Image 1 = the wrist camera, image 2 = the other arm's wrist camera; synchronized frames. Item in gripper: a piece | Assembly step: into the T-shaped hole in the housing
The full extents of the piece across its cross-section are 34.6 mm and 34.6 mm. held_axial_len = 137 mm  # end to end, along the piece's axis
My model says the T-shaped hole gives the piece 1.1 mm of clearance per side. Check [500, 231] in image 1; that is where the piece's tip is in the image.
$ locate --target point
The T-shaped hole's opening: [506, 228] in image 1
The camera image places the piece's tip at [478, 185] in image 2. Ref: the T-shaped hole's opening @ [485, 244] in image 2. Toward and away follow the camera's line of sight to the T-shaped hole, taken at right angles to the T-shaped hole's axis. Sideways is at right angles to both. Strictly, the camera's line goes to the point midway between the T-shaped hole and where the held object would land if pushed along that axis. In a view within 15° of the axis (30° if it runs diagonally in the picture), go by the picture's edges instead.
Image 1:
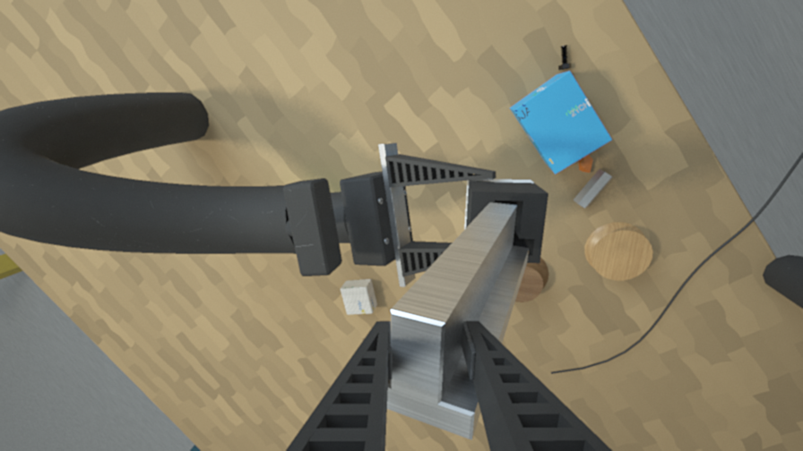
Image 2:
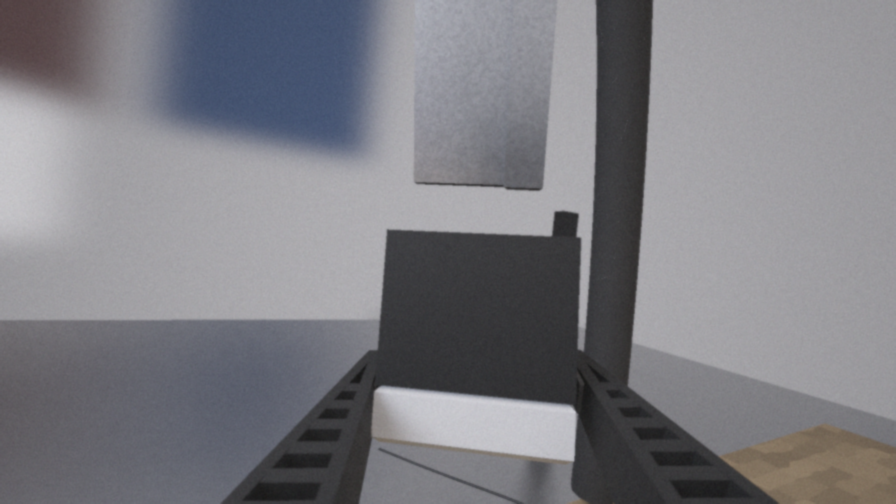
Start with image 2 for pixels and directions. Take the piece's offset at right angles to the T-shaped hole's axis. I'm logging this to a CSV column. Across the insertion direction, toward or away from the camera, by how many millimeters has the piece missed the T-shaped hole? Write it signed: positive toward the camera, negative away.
6.1
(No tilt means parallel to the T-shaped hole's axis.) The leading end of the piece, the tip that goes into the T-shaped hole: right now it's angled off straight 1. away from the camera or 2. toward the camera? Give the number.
1
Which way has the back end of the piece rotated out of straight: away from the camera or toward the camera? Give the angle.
Toward the camera, 17.7°
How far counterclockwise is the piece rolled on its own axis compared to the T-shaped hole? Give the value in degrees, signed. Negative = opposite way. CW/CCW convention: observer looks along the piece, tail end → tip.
-0.5
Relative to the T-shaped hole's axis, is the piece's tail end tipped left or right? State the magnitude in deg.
left, 0.6 degrees
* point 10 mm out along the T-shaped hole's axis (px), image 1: [509, 232]
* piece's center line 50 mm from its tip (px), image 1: [482, 260]
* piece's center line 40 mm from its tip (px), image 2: [484, 34]
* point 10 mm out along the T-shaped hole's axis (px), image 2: [487, 211]
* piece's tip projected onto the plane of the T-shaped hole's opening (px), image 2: [475, 241]
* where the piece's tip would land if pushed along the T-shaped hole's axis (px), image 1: [497, 223]
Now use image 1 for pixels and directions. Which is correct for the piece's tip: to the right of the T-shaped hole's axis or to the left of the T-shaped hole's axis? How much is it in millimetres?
left, 4.1 mm
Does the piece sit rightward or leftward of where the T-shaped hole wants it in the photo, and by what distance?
Leftward, 4.1 mm
